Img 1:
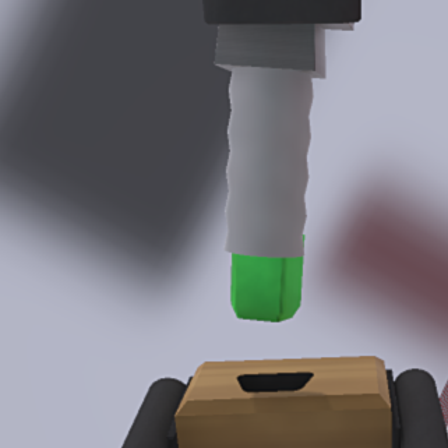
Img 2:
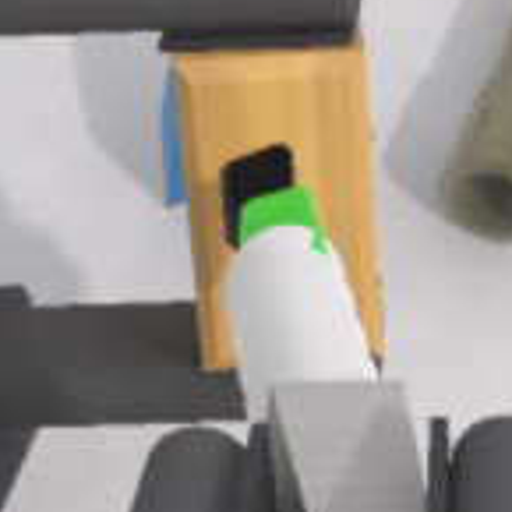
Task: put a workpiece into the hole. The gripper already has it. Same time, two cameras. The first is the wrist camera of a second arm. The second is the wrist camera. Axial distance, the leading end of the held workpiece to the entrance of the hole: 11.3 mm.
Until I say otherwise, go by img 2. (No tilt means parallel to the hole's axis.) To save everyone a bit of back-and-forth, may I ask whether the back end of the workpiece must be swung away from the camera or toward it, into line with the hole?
Toward
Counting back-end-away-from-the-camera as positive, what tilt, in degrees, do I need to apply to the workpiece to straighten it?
-5 degrees
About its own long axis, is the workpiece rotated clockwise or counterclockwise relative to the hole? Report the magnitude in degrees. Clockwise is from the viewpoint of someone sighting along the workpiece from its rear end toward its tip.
Clockwise, 8 degrees
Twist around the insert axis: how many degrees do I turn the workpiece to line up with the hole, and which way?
8°, counterclockwise
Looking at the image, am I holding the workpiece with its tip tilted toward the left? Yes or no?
Yes
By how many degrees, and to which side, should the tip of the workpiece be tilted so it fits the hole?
7° to the right
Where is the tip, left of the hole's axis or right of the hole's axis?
Right
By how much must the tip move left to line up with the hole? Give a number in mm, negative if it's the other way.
1.1
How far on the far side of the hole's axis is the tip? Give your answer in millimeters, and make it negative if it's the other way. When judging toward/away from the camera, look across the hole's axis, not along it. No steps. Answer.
-1.6
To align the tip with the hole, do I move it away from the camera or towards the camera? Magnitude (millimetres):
Away, 1.6 mm
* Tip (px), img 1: (261, 317)
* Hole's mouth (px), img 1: (274, 382)
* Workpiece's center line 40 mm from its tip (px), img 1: (272, 62)
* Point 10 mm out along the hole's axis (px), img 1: (269, 326)
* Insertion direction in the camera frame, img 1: [0.03, 0.94, 0.34]
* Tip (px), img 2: (270, 233)
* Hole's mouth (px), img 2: (259, 205)
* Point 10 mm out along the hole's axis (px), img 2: (258, 242)
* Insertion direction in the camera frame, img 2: [-0.10, -0.38, 0.92]
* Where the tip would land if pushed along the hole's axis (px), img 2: (270, 191)
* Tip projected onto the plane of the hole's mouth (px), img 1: (266, 379)
